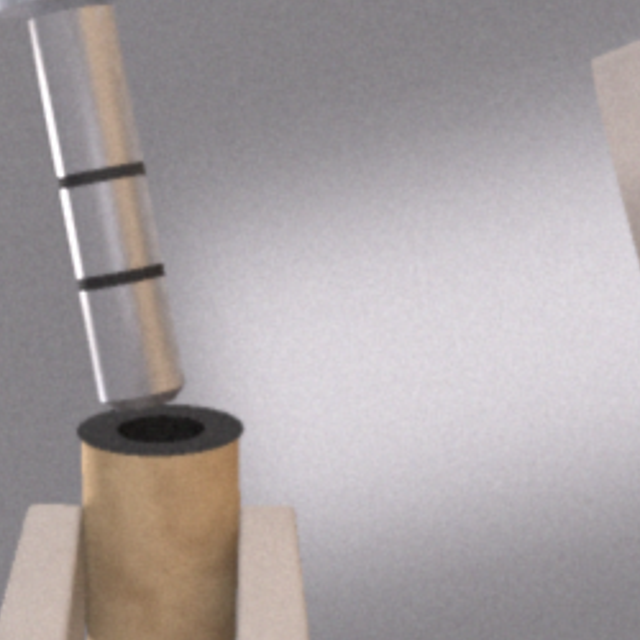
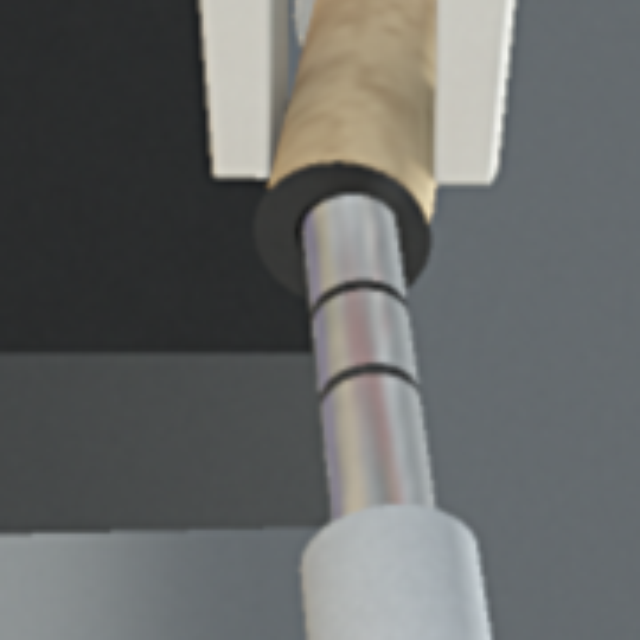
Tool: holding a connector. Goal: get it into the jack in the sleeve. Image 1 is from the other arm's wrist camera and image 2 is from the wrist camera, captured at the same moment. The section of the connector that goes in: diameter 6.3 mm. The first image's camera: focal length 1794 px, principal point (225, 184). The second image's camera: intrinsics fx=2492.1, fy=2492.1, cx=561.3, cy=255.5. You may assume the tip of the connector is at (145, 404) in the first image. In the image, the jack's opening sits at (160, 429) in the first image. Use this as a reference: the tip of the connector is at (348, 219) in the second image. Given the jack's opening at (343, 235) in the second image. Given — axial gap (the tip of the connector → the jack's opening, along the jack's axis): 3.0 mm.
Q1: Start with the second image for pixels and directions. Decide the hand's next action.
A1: Tilt the connector's back end 12.4° left and 8.0° towards the camera, pivoting on its leading end. Move the connector 3 mm away from the camera. Then guide it straight in.
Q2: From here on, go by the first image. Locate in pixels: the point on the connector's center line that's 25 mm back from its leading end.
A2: (81, 68)
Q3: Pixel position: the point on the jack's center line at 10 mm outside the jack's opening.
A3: (158, 300)
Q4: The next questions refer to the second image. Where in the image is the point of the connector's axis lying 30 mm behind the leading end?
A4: (389, 561)
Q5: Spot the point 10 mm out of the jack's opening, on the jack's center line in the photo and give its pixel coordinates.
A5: (326, 319)
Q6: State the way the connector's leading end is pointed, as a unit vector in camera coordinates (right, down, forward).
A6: [-0.14, -0.70, 0.70]
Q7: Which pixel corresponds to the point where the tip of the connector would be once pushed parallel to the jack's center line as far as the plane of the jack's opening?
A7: (352, 195)
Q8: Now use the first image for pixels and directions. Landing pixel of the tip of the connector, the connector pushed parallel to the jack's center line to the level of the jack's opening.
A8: (146, 443)
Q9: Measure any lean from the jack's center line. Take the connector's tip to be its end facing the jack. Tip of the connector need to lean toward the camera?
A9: No
